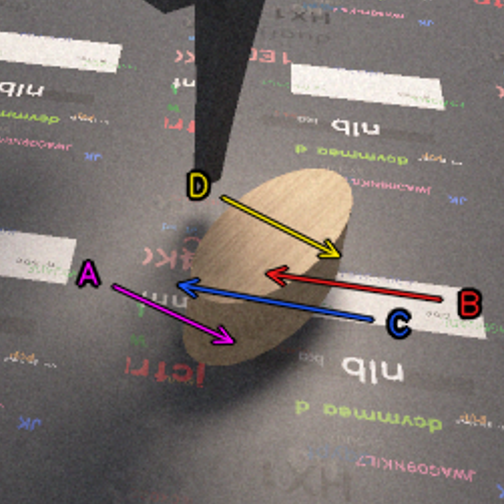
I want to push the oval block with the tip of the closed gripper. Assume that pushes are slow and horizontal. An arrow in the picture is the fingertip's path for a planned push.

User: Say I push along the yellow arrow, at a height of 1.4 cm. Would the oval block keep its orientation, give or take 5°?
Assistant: No.
